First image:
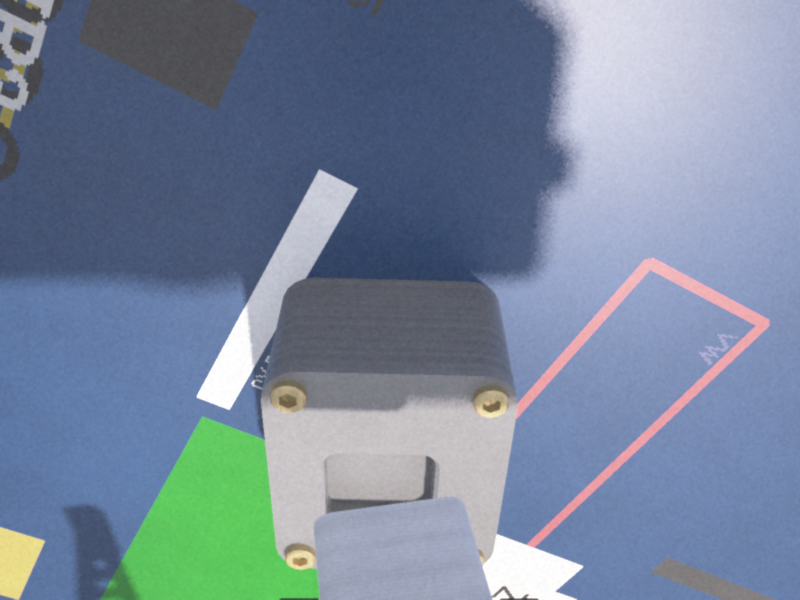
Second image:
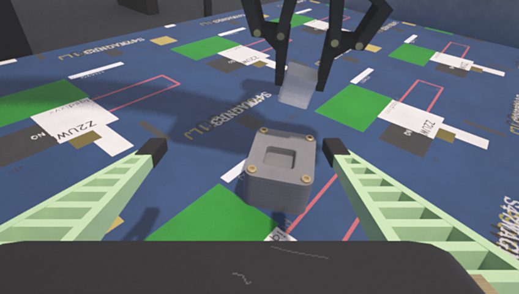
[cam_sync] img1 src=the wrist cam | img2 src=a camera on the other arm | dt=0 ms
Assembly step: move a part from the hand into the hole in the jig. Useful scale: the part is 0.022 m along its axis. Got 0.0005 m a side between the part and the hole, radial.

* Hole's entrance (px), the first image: (379, 494)
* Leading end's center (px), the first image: (390, 552)
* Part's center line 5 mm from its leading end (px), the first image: (395, 581)
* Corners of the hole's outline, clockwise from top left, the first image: (322, 455), (436, 458), (430, 530), (325, 528)
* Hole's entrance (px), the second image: (280, 156)
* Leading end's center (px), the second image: (293, 98)
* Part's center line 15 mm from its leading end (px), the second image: (299, 80)
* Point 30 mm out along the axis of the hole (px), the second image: (285, 123)
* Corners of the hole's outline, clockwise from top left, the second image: (267, 144), (296, 149), (293, 169), (262, 163)
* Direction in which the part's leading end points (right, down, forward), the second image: [-0.24, 0.75, 0.62]
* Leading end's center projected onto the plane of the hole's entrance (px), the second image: (286, 135)
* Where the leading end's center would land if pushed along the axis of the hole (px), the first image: (392, 395)
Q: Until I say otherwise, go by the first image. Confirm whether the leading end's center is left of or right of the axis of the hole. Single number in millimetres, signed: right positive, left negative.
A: 2.3
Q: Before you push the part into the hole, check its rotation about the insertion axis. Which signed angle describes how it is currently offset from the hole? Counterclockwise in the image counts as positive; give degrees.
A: +2°
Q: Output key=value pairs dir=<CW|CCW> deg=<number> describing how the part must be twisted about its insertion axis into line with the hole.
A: dir=CW deg=2
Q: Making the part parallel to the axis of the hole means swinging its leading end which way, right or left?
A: Right
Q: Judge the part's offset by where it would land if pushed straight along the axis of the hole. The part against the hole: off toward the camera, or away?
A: toward the camera
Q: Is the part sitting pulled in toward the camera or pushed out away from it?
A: Pulled in toward the camera, 28.4 mm.
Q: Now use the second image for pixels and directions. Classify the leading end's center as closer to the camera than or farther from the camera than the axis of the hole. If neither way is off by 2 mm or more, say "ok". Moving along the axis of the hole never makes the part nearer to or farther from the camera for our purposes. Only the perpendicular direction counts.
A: Farther
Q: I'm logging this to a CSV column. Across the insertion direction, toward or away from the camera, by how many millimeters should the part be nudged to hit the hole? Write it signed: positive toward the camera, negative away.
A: 28.4
